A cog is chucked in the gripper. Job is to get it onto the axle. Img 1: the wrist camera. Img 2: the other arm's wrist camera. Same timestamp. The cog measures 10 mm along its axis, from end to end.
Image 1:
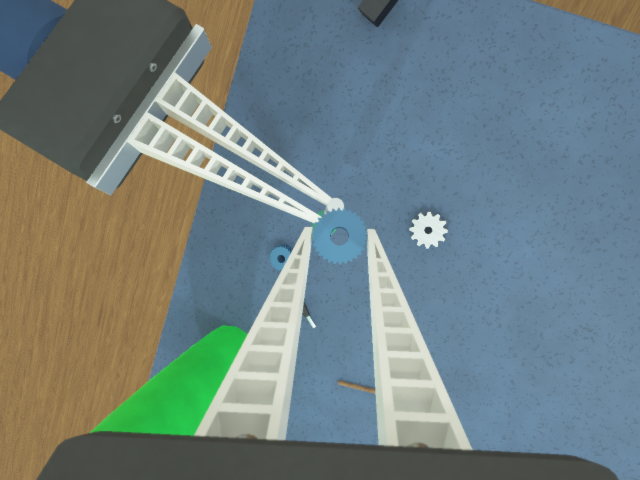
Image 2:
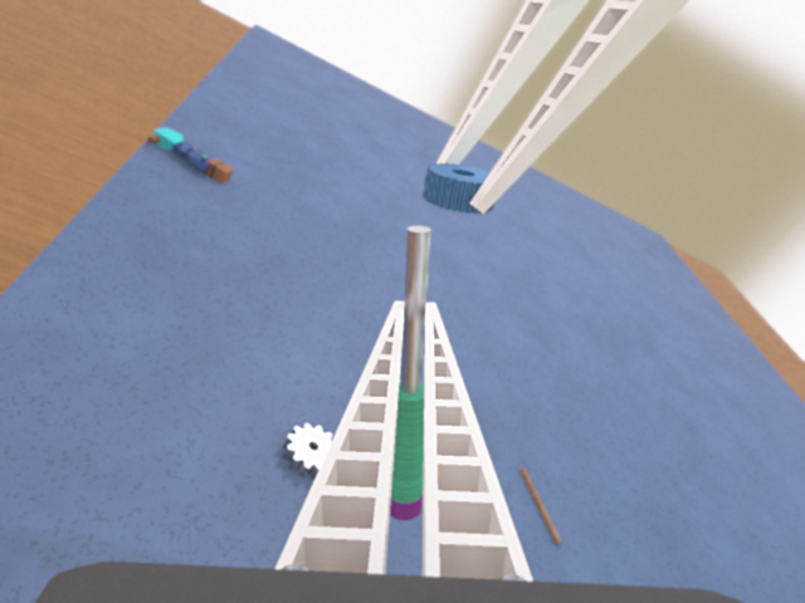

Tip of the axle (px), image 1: (335, 206)
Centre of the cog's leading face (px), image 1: (339, 236)
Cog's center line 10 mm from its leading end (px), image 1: (339, 236)
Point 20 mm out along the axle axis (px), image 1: (340, 198)
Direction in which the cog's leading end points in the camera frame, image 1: [0.03, 0.01, 1.00]
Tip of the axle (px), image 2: (419, 229)
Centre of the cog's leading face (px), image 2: (457, 201)
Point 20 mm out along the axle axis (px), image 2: (422, 170)
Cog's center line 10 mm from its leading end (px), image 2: (463, 174)
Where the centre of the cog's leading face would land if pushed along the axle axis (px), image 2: (455, 224)
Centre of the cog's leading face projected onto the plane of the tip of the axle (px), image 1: (337, 238)
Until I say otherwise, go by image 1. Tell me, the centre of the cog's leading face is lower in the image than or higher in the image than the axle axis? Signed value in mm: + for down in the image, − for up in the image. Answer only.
+16
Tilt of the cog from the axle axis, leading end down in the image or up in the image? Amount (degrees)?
4 degrees up
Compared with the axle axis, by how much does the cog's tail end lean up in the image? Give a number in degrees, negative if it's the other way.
-4
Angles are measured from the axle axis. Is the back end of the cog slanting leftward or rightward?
It slants leftward.
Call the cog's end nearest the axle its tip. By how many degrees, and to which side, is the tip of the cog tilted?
6° to the right
